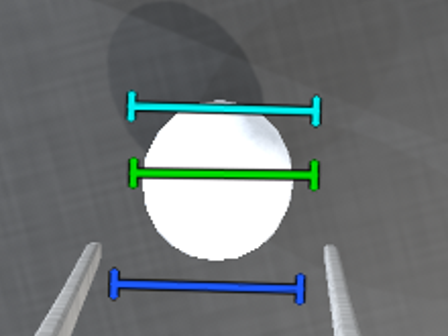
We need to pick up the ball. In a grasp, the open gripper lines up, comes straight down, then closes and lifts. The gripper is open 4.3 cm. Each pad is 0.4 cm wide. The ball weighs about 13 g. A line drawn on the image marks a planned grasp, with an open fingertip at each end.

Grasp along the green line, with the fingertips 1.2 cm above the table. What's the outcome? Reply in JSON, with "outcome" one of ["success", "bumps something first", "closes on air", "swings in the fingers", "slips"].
{"outcome": "success"}
